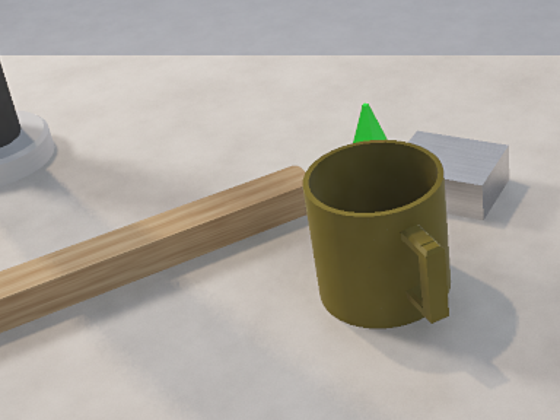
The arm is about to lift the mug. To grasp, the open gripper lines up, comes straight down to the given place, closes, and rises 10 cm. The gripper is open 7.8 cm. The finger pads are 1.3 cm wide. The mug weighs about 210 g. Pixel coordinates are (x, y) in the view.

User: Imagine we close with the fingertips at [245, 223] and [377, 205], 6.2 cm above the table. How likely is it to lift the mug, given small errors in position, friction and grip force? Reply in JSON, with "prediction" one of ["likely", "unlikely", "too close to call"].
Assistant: {"prediction": "likely"}
